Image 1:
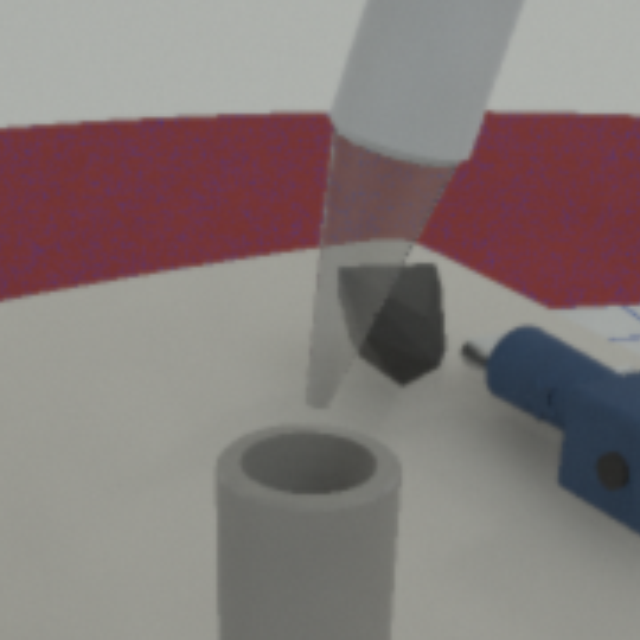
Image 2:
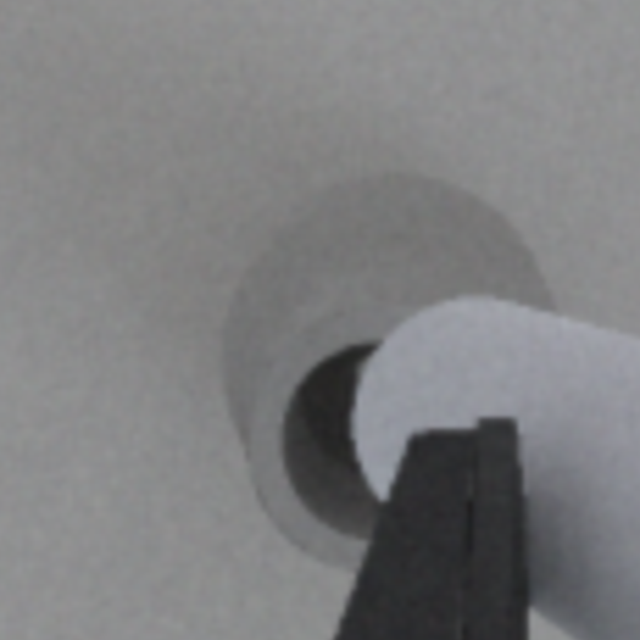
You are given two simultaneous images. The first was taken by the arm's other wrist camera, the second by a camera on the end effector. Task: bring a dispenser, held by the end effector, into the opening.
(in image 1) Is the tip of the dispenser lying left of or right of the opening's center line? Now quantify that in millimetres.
0.5 mm right
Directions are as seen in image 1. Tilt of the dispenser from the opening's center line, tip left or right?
left
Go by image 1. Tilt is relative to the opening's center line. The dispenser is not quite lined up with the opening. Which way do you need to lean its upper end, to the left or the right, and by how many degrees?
To the left, 12°
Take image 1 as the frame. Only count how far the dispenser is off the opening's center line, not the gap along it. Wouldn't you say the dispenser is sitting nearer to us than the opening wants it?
No
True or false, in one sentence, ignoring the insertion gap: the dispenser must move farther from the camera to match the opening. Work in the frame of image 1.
False, it must not move farther from the camera.
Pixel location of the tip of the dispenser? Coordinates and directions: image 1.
(316, 404)
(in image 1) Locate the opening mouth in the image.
(309, 462)
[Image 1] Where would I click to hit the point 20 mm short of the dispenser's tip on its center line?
(373, 214)
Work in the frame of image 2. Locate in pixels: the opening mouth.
(383, 442)
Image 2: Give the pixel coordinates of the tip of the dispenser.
(376, 373)
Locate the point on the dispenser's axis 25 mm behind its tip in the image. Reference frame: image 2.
(463, 414)
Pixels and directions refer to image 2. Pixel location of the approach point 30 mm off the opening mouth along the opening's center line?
(374, 520)
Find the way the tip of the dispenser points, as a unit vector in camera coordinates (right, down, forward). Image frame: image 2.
[-0.29, -0.10, 0.95]
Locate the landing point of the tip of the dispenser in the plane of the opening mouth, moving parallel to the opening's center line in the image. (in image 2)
(377, 366)
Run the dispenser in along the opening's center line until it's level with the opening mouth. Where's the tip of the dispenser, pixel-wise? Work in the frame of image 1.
(315, 439)
